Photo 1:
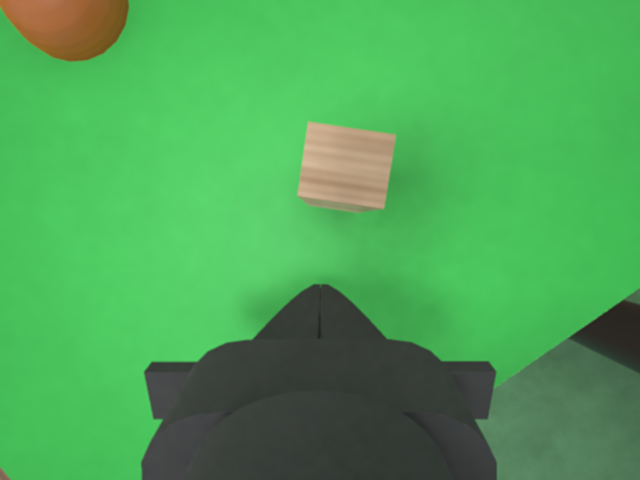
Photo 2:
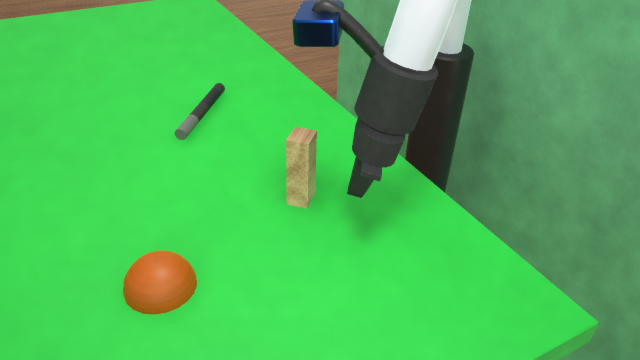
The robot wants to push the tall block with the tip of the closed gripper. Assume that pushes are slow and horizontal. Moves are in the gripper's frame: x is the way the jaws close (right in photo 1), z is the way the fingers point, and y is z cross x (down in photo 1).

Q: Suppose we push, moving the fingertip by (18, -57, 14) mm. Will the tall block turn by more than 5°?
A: Yes

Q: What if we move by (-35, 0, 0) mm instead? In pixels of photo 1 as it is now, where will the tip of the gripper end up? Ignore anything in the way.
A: (253, 297)
